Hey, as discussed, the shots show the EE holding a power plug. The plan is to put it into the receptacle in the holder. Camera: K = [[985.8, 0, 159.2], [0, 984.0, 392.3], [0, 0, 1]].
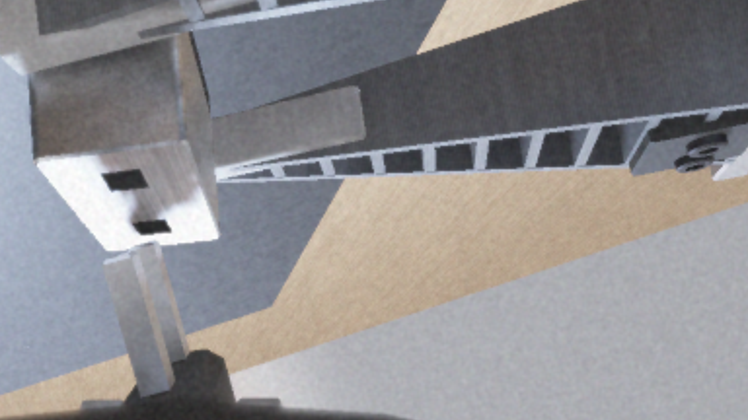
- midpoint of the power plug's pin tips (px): (132, 248)
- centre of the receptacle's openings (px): (139, 206)
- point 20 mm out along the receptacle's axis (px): (150, 348)
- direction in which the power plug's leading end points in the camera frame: [-0.27, -0.95, -0.18]
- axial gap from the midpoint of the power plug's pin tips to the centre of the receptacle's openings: 5.3 mm
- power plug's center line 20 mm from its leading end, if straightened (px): (142, 389)
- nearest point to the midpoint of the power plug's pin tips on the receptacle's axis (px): (142, 243)
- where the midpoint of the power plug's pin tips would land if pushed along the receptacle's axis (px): (129, 212)
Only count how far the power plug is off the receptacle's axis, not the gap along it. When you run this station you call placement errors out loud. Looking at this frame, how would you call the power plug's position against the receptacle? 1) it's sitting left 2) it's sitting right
1
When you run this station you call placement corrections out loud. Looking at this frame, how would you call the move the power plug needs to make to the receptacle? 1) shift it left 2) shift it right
2
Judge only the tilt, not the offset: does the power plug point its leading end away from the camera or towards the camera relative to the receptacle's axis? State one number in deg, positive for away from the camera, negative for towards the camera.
-17
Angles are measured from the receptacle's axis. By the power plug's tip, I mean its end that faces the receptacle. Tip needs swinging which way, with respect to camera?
Away from the camera.
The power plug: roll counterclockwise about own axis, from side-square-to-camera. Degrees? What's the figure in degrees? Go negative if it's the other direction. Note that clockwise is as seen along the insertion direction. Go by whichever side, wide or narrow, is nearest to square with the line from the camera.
9
